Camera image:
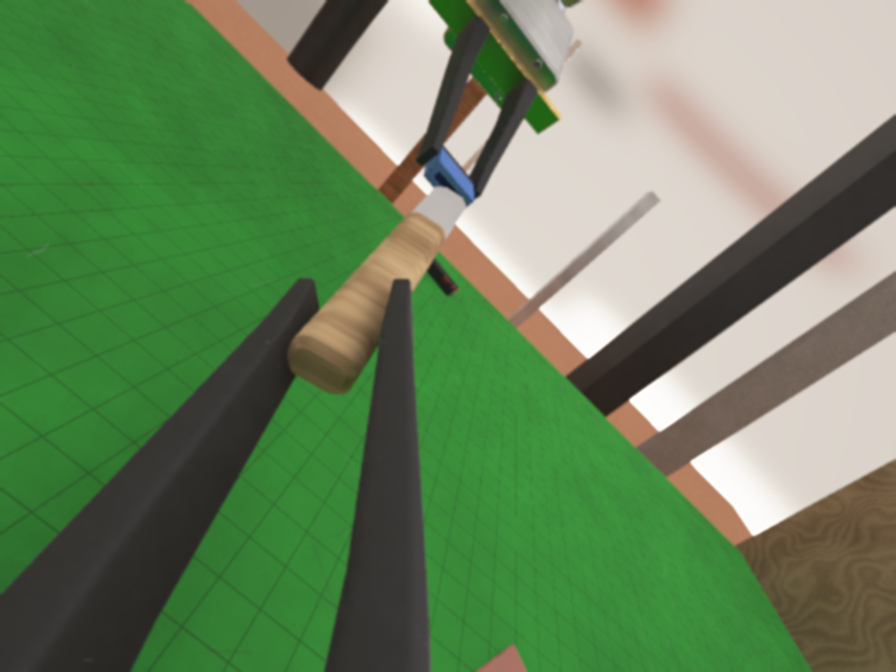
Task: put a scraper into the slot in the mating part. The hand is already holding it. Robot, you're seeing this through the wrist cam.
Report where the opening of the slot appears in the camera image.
[449, 189]
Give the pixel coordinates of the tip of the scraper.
[453, 193]
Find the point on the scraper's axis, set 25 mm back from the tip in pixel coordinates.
[440, 211]
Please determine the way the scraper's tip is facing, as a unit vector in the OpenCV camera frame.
[0.24, -0.56, 0.80]
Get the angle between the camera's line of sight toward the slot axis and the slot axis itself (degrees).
16
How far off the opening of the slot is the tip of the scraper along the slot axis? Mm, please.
10.3 mm
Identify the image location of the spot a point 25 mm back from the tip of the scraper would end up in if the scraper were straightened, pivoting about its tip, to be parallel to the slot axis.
[453, 210]
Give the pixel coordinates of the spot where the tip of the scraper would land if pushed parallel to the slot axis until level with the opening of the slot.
[453, 187]
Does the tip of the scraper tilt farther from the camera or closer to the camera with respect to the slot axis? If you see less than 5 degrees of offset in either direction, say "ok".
ok
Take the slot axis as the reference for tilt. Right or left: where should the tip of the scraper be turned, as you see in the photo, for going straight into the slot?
left
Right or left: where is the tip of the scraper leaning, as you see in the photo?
right
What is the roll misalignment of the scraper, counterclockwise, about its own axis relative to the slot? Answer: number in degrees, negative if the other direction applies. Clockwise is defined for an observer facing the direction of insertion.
20
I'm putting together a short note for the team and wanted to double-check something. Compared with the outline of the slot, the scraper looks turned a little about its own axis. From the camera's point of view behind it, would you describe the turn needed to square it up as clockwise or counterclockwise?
Clockwise
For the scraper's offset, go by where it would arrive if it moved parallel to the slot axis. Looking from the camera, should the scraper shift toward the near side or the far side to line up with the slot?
Far side
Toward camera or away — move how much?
1.1 mm away from the camera.
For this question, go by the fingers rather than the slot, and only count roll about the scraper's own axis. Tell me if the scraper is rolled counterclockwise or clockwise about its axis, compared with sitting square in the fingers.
clockwise
